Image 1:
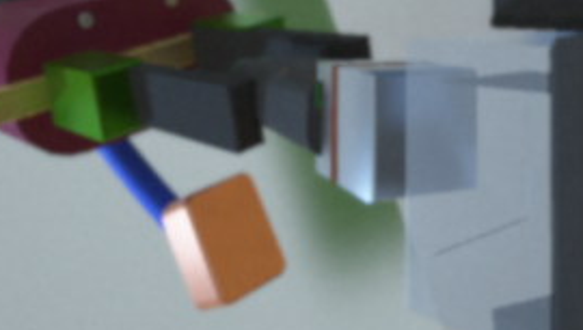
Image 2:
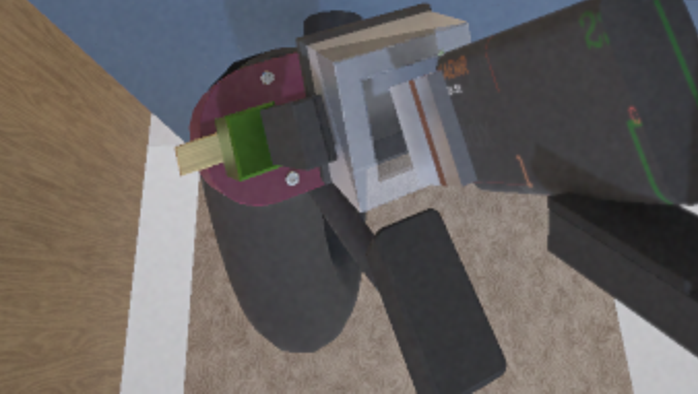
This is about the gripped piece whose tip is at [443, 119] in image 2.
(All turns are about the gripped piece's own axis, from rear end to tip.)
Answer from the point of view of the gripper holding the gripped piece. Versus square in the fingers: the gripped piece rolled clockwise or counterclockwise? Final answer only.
counterclockwise
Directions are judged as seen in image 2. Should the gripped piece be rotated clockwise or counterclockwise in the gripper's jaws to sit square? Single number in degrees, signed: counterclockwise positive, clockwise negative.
-13.6
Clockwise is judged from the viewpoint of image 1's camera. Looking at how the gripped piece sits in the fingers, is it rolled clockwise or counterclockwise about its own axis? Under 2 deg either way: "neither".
clockwise
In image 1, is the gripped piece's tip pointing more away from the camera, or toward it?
toward
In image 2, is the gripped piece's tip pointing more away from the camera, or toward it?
away
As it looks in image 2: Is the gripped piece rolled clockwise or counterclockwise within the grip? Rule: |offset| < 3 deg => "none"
counterclockwise
